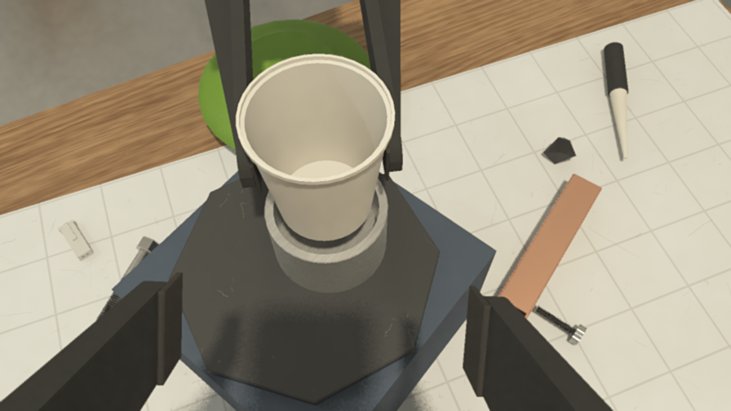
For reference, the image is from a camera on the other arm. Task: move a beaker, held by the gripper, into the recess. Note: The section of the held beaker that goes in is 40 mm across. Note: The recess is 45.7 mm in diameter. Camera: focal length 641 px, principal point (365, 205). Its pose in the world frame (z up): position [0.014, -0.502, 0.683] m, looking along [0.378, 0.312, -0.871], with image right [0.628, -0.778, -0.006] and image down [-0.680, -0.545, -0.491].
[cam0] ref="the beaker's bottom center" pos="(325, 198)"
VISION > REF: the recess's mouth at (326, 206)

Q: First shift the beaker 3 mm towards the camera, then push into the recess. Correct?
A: Yes. It's already straight, so go ahead.

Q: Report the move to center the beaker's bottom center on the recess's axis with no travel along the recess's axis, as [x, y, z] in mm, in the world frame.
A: [-1.8, -1.9, 0.0]

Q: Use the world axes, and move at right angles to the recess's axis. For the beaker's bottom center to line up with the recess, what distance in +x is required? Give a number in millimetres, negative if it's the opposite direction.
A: -2

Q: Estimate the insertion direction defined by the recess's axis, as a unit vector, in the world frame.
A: [0.00, 0.00, -1.00]
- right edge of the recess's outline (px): (378, 200)
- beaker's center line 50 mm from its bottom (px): (317, 130)
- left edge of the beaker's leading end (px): (279, 204)
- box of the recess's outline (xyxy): [273, 161, 379, 254]
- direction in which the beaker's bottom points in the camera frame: [0.00, 0.49, 0.87]
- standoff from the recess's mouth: 2 mm
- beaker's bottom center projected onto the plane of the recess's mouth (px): (325, 201)
